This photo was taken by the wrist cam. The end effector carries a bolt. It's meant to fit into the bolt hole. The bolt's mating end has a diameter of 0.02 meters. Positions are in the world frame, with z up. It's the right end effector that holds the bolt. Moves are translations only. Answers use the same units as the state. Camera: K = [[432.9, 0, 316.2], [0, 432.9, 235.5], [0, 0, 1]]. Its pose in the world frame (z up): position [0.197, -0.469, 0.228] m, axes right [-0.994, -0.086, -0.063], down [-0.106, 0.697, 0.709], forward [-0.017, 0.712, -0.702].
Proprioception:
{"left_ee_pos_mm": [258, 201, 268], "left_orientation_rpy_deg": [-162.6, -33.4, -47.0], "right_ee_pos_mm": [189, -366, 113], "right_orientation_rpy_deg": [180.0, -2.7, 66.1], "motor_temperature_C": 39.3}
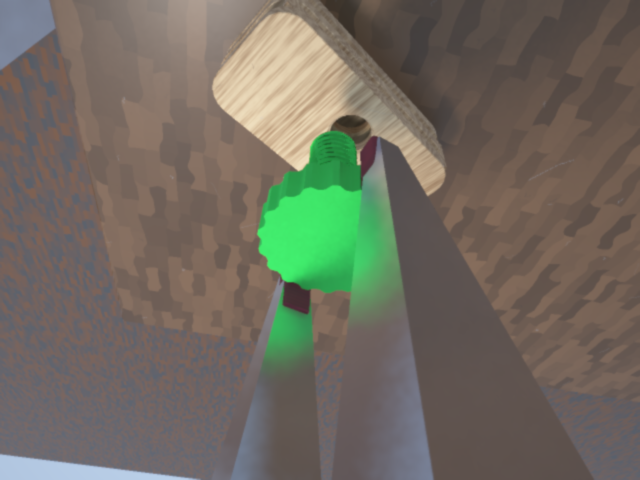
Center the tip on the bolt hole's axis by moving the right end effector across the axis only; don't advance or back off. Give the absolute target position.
[180, -352, 113]
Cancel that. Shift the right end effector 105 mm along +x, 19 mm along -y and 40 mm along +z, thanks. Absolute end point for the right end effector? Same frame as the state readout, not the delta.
[294, -385, 153]
